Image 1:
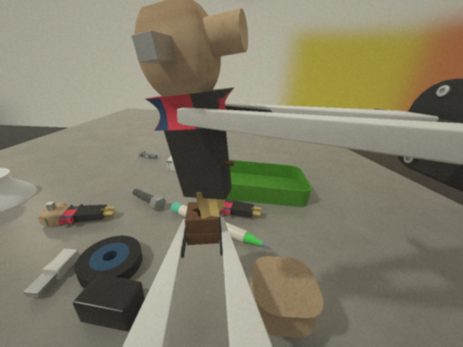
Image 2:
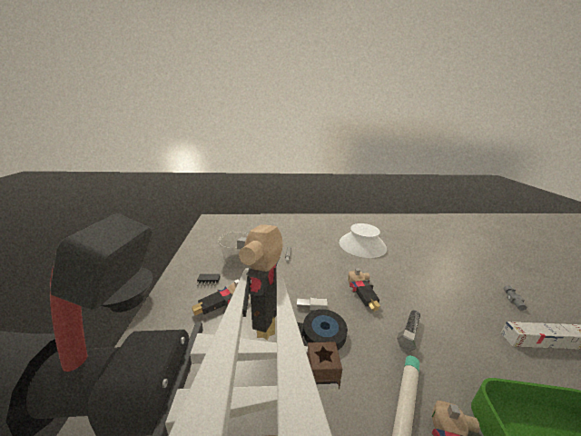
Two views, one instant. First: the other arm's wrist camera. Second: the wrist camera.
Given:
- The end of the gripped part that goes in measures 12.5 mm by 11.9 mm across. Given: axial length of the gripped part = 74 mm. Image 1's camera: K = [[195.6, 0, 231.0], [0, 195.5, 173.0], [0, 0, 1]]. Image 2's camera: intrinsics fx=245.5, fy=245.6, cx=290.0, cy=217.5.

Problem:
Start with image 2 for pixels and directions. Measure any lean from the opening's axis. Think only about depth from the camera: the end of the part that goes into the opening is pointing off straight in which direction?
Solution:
Toward the camera
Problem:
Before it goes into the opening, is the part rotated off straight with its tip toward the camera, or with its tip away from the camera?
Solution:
It's rotated with its tip toward the camera.
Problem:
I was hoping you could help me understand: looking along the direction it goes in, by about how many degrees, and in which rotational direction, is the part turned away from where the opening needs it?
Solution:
22° clockwise
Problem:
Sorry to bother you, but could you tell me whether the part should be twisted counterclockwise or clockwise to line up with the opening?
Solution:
Counterclockwise
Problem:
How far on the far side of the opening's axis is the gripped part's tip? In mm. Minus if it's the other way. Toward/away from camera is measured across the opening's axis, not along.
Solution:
-12.3
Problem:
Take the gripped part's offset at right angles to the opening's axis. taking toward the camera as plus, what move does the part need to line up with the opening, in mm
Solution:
-12.3 mm
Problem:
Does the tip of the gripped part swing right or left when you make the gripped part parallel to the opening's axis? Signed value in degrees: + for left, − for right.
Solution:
+1
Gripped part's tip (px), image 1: (211, 210)
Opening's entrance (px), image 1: (202, 209)
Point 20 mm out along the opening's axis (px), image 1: (201, 185)
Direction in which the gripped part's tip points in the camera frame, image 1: [0.12, 0.89, 0.43]
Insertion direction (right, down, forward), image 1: [-0.02, 0.90, 0.43]
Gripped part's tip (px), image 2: (265, 334)
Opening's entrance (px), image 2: (324, 354)
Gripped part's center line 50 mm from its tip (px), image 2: (264, 266)
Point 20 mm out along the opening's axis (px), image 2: (326, 335)
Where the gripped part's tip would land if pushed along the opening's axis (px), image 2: (266, 365)
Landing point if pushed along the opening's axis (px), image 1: (213, 258)
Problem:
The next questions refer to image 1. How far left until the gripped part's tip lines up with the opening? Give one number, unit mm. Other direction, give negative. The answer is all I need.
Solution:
+5.1
